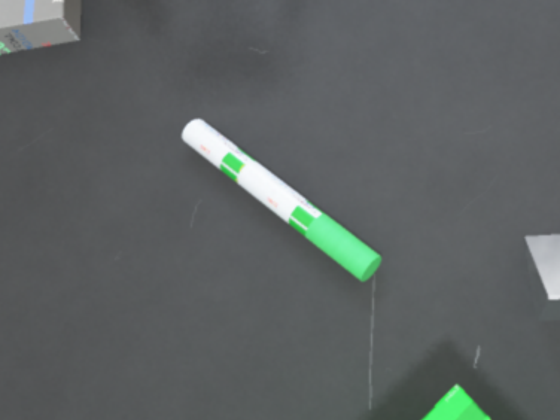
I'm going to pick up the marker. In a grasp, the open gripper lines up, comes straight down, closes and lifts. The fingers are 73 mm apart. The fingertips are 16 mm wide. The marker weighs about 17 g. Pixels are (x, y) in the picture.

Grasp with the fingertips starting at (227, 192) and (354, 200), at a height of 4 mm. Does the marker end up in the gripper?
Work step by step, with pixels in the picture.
Way in: clear.
The fingers overlap it by 12 mm from their tips.
Width at the pads: 45 mm
Once gripped, the pads press on it head-on.
Weight: about 17 g
Center of mass: (277, 196), 3 mm horizontally from the middle of where it's gripped
The pads can hold that.
Answer: Yes
